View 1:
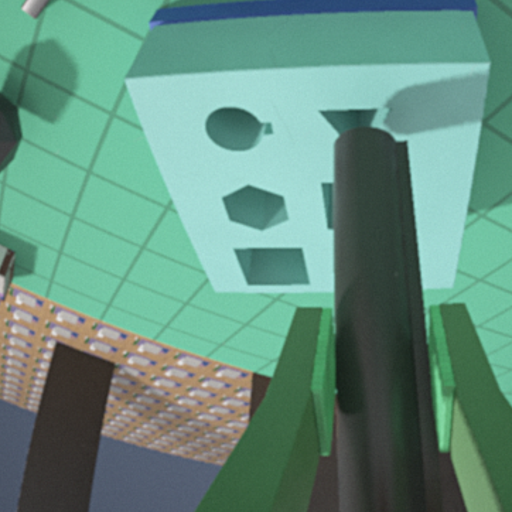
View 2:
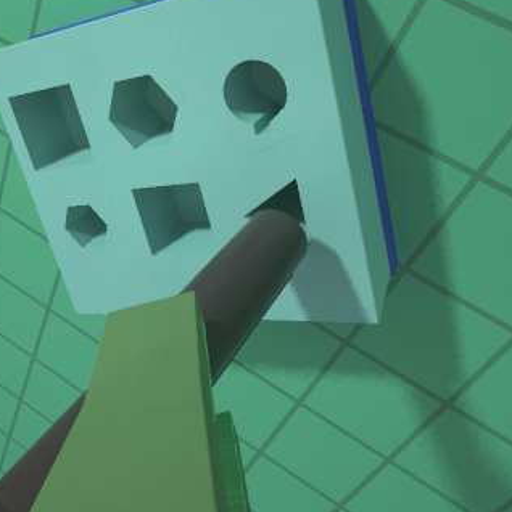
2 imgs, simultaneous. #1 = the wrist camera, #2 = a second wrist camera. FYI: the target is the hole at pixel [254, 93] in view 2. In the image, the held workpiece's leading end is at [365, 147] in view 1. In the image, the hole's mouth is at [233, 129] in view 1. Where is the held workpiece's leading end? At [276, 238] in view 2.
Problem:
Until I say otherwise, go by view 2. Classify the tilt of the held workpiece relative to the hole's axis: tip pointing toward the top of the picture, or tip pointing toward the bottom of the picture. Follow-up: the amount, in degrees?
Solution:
3 degrees up

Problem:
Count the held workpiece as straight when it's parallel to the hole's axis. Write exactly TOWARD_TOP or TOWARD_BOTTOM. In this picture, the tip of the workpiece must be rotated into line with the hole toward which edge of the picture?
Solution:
TOWARD_BOTTOM

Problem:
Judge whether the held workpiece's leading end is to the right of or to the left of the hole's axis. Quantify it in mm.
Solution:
13 mm right

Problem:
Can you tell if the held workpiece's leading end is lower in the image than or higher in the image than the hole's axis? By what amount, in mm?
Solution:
39 mm lower

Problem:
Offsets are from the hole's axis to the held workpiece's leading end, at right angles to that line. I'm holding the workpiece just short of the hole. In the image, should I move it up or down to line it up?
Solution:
up
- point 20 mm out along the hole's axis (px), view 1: [222, 176]
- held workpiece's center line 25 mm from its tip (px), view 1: [368, 221]
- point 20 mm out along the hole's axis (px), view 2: [229, 113]
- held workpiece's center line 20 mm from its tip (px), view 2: [245, 275]
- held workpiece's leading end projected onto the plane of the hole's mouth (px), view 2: [286, 222]
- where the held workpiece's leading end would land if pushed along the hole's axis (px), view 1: [364, 123]
